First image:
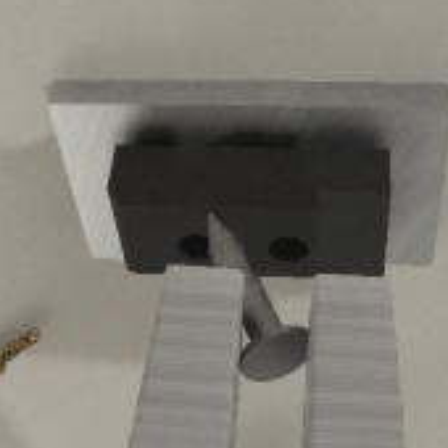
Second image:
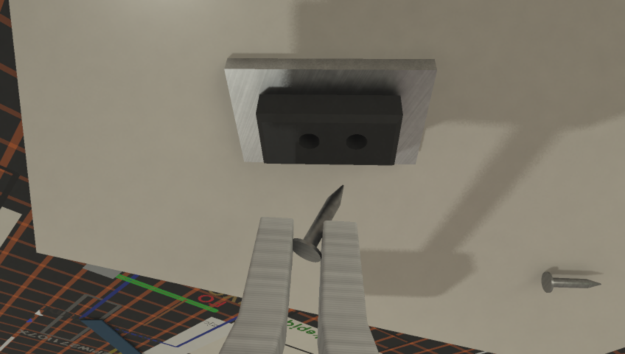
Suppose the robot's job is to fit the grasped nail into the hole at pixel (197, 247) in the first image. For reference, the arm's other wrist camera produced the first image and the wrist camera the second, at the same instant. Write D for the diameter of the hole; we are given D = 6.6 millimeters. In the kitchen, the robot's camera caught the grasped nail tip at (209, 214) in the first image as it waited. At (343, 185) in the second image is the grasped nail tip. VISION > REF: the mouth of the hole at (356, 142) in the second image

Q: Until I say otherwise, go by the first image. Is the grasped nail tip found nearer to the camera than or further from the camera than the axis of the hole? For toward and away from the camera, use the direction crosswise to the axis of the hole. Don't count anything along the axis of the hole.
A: Nearer
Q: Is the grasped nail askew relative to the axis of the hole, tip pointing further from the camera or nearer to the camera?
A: Further
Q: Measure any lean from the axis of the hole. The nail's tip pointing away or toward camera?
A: away
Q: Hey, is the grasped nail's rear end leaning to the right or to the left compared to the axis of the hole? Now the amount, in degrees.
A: 23.8° right
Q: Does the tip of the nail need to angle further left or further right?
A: Further right
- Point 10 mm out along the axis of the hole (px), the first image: (191, 299)
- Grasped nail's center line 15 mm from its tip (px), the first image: (245, 290)
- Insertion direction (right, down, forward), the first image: [0.04, -0.77, 0.64]
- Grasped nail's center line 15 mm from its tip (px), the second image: (322, 221)
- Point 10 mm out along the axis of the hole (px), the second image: (357, 166)
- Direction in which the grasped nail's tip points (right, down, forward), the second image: [0.45, -0.72, 0.52]
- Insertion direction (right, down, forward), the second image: [0.04, -0.77, 0.64]
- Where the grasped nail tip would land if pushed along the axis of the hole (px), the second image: (343, 173)
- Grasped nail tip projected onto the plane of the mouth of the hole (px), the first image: (212, 187)
